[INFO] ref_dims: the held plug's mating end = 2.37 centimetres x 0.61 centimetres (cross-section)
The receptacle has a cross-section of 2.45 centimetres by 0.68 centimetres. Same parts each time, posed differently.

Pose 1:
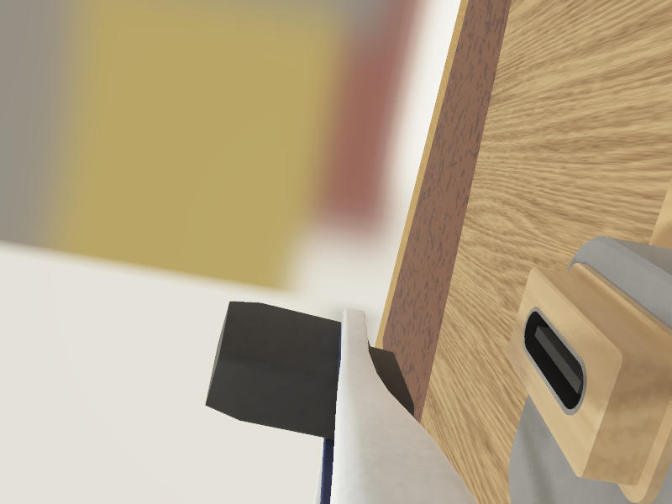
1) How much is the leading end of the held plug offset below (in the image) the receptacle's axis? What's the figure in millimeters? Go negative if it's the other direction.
9.8
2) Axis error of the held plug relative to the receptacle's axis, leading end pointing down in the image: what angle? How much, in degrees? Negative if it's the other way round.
3
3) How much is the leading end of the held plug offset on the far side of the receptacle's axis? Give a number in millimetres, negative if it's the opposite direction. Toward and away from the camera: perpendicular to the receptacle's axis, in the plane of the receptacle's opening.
25.7
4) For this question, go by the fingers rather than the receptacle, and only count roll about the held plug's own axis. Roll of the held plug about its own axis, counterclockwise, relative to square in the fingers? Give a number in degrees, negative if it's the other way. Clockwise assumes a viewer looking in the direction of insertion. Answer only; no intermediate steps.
0
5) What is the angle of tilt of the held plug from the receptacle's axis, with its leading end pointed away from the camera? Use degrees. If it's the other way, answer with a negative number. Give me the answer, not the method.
9
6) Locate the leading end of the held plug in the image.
[398, 389]
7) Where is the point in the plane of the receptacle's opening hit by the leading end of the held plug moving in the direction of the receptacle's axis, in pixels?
[488, 404]
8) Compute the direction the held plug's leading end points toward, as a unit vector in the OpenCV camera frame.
[0.95, 0.25, 0.19]
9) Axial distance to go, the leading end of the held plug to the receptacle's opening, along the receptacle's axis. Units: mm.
17.7 mm

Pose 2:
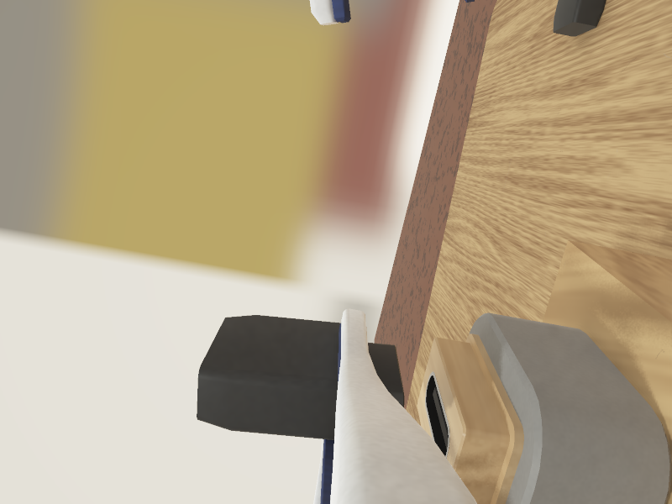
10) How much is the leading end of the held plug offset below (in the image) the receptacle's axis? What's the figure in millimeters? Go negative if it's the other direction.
-5.0
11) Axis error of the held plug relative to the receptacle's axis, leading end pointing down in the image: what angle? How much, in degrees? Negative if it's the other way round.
-4
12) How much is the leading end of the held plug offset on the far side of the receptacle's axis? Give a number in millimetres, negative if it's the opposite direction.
-5.0
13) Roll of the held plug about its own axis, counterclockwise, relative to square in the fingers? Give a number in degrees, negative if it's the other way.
0
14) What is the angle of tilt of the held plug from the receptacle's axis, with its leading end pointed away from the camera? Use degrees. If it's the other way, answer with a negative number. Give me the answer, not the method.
-2
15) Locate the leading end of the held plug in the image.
[397, 381]
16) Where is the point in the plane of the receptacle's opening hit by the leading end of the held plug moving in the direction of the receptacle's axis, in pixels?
[446, 389]
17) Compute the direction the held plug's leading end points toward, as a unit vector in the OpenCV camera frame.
[0.99, 0.10, 0.02]
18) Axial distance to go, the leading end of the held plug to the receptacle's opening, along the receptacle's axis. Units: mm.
9.3 mm

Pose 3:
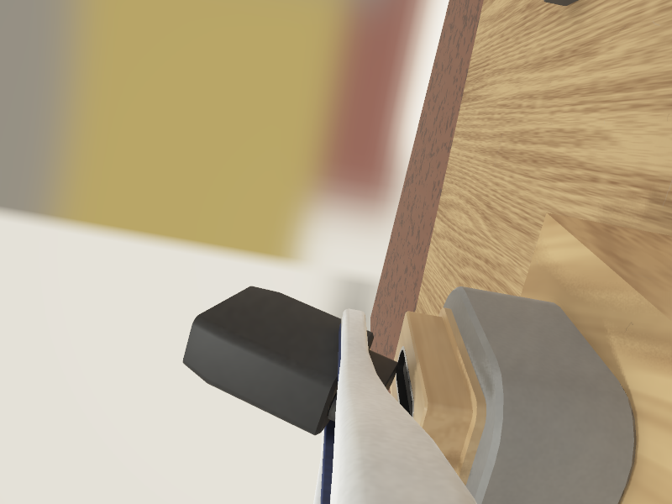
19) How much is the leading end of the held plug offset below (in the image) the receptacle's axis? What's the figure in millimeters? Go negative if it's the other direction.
1.7
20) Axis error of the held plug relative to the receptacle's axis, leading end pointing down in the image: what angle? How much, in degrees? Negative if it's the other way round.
15
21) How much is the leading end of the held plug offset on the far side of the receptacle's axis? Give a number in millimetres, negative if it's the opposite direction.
-3.8
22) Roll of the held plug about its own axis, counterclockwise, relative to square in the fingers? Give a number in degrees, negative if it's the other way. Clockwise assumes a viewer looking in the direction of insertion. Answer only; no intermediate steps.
1
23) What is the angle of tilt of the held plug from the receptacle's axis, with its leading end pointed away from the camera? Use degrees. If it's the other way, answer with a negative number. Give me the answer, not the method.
-13
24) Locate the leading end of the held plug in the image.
[382, 396]
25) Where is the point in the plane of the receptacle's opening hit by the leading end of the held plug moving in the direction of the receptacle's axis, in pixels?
[406, 400]
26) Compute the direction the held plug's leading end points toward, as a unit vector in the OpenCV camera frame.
[0.90, 0.37, -0.22]
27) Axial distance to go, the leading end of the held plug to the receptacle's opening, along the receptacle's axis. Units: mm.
4.5 mm

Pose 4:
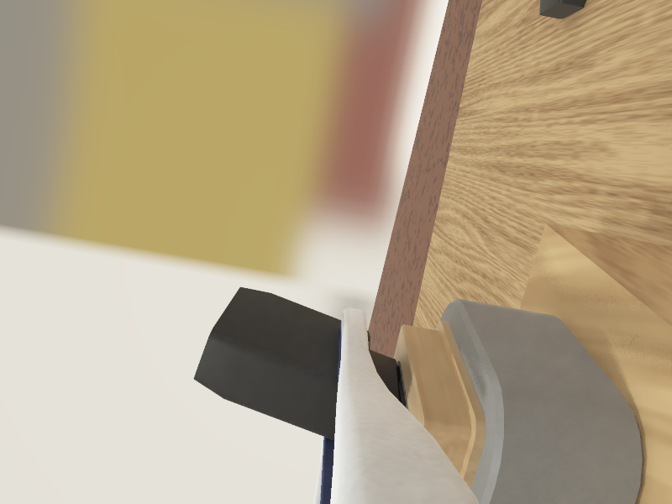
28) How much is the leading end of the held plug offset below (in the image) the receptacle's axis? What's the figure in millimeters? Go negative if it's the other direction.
-1.8
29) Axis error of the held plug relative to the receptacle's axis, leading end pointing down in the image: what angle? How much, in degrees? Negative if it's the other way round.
11
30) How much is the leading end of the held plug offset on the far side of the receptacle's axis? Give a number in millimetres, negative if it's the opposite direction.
2.8
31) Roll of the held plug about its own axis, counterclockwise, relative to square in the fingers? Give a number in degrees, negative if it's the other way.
0
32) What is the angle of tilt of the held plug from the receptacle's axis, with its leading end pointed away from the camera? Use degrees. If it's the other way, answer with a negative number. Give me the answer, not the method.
3
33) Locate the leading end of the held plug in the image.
[392, 395]
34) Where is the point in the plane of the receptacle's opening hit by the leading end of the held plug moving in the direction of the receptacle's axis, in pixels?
[398, 396]
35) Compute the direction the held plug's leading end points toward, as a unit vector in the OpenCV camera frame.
[0.93, 0.37, 0.06]
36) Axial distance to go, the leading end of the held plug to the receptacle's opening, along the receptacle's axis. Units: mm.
1.2 mm

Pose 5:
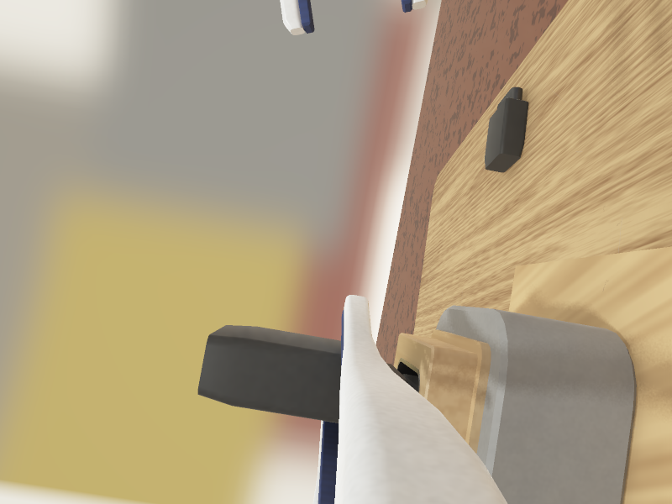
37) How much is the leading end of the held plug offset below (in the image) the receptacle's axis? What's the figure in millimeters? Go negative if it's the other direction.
0.8
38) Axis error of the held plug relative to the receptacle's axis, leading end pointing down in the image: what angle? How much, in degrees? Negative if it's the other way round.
0
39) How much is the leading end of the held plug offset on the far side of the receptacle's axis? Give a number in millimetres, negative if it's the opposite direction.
-2.9
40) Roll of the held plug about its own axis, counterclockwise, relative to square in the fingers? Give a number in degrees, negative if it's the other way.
19
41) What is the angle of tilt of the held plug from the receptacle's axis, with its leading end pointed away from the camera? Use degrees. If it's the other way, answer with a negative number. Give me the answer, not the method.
0
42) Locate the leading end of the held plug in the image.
[396, 387]
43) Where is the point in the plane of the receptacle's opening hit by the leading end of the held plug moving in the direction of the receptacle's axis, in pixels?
[408, 388]
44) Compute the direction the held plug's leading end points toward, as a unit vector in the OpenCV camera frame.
[0.98, 0.18, 0.05]
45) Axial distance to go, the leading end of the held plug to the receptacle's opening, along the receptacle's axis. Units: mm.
2.2 mm

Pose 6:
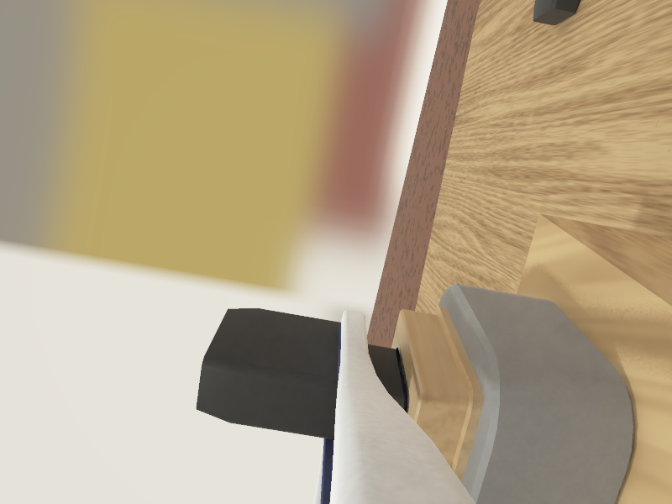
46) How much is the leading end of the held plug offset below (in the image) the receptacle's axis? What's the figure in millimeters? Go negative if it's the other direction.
0.0
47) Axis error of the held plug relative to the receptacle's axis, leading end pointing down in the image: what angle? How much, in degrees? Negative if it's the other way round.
0
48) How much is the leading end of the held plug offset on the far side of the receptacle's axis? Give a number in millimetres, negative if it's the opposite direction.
0.0
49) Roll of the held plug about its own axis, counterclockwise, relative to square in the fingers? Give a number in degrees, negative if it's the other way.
0
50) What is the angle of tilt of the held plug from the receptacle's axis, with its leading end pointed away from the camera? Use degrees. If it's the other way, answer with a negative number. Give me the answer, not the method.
0
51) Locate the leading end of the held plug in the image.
[397, 385]
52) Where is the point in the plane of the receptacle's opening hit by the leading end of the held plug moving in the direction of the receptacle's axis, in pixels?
[399, 385]
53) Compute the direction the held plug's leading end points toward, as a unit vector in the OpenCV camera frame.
[0.98, 0.18, 0.05]
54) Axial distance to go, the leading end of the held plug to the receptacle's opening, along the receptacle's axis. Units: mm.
0.4 mm
